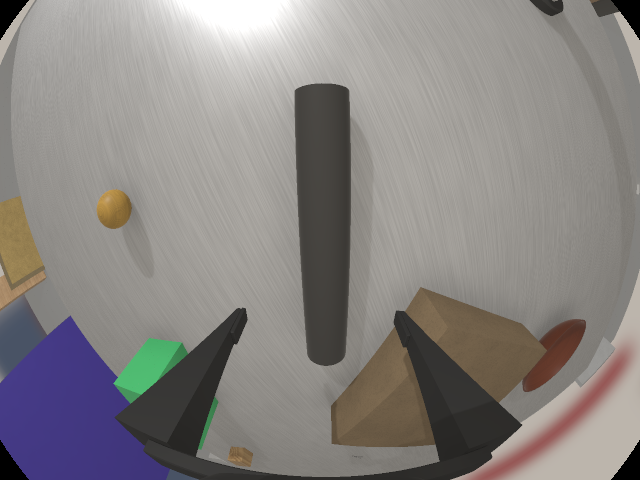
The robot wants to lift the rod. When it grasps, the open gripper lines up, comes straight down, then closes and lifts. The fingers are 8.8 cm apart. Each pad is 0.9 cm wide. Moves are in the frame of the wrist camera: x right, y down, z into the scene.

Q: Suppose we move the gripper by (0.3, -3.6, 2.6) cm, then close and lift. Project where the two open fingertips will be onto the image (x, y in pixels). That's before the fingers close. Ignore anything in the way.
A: (260, 251) and (389, 254)

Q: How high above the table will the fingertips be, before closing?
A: 3.3 cm

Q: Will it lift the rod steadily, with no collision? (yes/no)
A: no

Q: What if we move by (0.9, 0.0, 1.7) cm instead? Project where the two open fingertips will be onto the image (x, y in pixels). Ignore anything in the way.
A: (267, 306) and (399, 307)

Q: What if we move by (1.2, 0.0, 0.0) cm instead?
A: (266, 314) and (413, 314)

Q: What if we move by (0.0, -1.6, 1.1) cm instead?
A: (250, 284) and (390, 286)

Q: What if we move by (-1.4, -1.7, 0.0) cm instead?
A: (223, 285) and (372, 290)
